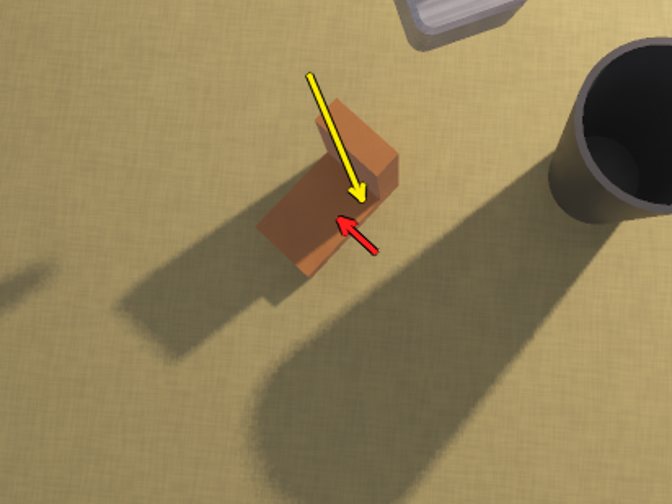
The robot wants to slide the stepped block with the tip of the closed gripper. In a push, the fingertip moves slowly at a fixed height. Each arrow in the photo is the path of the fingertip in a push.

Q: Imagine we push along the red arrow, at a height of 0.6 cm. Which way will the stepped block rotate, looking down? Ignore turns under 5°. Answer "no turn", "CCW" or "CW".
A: CW
